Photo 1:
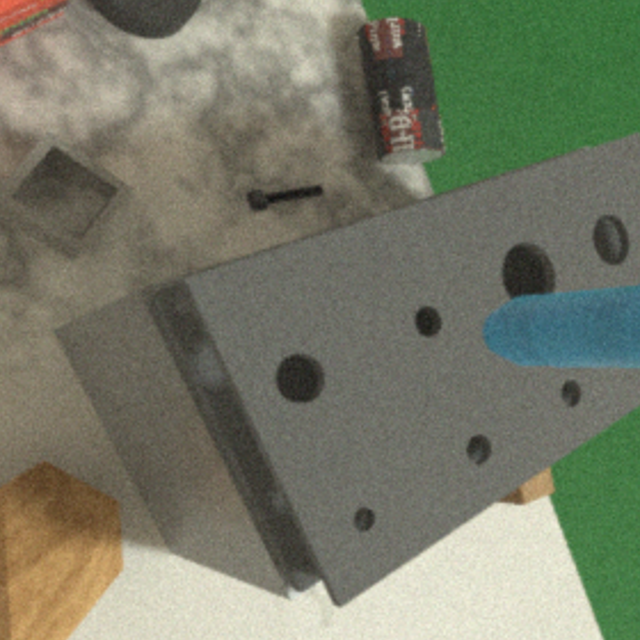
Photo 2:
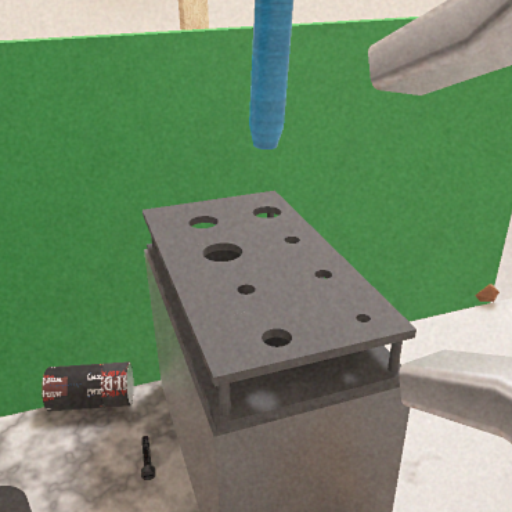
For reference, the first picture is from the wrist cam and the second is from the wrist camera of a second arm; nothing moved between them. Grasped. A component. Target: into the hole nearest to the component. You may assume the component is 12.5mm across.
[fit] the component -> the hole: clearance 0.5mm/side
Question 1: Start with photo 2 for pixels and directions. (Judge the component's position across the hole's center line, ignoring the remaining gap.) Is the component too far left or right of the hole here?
left
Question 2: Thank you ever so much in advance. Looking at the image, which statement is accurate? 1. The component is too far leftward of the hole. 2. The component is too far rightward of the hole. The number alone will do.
1
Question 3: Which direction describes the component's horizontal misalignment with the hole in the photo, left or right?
Left
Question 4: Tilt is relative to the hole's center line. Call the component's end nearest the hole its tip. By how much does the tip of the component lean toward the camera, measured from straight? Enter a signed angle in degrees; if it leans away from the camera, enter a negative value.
-3.1°
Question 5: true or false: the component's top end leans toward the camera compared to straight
true
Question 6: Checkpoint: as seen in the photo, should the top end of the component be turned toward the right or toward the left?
left
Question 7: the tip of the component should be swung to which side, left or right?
right
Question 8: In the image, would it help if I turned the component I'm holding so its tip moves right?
Yes
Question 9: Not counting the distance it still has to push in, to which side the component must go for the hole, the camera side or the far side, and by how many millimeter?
To the camera side, 2.5 mm.
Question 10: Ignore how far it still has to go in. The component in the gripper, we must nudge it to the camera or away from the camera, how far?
To the camera, 2.5 mm.
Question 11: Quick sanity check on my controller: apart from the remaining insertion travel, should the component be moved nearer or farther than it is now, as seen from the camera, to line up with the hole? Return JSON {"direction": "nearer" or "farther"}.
{"direction": "nearer"}
